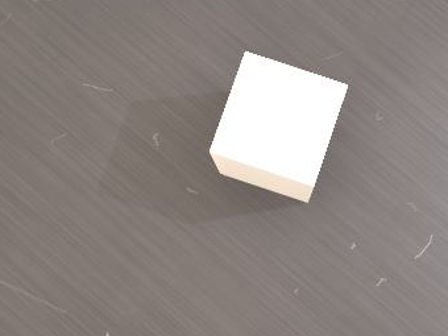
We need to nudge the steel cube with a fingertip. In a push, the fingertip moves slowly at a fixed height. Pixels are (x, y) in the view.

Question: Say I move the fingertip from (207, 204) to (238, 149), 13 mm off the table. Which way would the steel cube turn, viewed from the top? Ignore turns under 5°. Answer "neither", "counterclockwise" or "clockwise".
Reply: clockwise
